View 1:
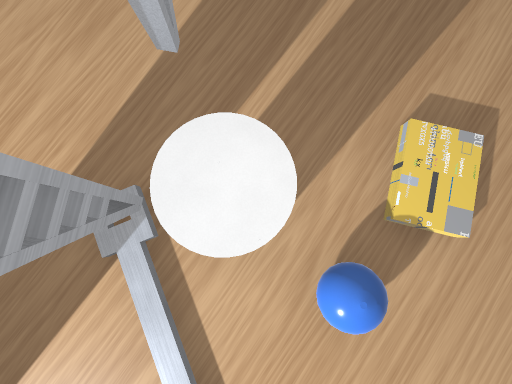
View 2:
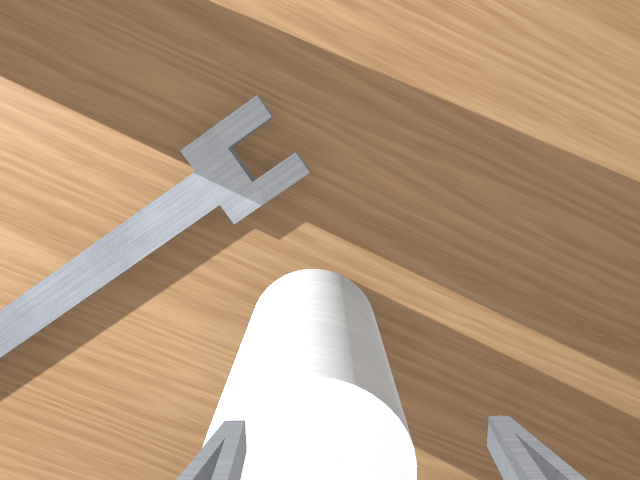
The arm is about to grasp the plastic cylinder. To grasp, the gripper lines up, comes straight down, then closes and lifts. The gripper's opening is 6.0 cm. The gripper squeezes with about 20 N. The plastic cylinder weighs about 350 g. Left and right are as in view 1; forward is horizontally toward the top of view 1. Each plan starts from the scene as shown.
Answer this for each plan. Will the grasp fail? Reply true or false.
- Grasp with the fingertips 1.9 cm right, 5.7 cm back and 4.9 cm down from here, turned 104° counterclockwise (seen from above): true
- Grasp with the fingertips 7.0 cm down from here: true
